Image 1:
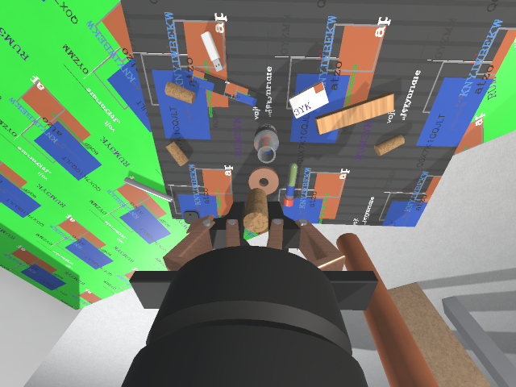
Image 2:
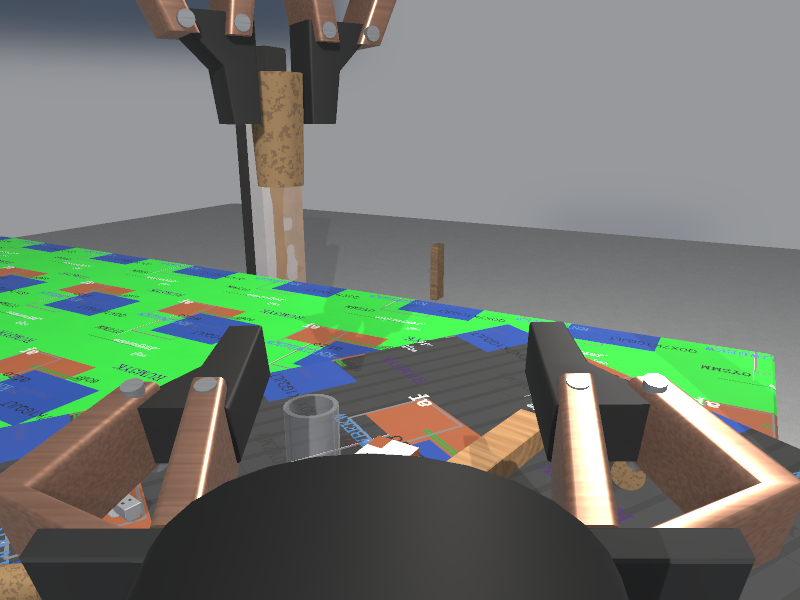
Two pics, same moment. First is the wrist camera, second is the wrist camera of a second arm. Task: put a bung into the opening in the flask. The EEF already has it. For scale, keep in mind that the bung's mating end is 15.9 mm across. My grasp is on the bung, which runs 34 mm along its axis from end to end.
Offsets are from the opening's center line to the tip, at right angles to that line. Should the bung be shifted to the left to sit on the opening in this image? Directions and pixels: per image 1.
No

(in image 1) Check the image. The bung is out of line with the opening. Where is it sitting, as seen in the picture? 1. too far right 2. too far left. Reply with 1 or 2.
2

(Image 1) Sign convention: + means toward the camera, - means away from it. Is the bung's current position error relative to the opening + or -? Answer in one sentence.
The error is -.

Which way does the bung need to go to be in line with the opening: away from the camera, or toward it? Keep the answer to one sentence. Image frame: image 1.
It needs to go toward the camera.
